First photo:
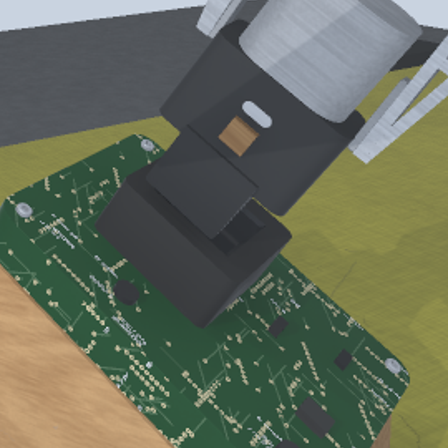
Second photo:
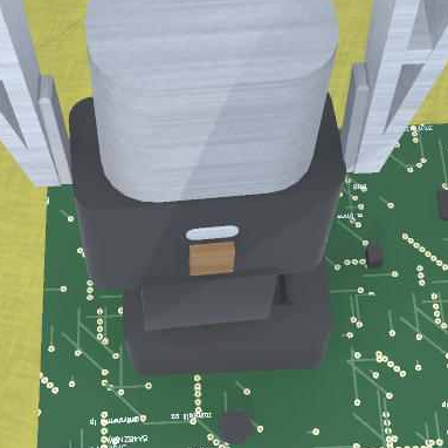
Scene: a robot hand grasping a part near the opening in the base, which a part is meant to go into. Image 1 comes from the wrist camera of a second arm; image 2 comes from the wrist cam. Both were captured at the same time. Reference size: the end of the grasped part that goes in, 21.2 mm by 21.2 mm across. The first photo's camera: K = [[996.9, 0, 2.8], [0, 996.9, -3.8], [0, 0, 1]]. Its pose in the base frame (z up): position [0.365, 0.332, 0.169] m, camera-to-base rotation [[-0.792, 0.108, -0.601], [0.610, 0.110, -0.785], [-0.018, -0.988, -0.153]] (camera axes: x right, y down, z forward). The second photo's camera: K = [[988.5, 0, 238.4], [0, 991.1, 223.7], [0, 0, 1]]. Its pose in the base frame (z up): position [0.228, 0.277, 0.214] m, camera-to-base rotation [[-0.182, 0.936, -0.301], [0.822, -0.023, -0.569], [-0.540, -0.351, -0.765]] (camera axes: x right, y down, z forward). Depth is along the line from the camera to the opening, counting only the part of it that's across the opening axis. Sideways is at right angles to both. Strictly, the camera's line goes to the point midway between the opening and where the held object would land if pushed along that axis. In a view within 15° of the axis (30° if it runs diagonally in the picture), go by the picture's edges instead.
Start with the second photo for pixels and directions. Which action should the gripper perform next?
Swing the part's rear end 3° to the left, pivoting on its tip. Turn it 4° clockwise, as seen from its rear end. Move the part 4.3 mm to the right and 5.8 mm further from the camera. Then push it straight in.
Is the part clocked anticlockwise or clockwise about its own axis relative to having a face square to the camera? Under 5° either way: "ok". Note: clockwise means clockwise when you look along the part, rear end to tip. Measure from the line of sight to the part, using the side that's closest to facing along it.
anticlockwise
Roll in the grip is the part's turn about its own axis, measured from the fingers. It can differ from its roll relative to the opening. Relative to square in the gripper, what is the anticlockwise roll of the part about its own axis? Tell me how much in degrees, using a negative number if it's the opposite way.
4
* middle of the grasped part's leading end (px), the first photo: [193, 195]
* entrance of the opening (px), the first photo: [210, 207]
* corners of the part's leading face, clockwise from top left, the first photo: [146, 179], [177, 155], [238, 210], [210, 238]
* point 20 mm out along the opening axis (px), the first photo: [253, 151]
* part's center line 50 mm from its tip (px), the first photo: [317, 47]
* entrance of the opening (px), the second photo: [223, 246]
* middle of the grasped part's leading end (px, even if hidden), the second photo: [200, 271]
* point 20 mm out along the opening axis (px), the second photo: [223, 194]
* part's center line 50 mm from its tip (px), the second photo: [208, 104]
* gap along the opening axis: 2.6 mm
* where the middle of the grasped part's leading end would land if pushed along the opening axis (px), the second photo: [200, 277]
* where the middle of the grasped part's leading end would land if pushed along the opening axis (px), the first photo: [187, 202]
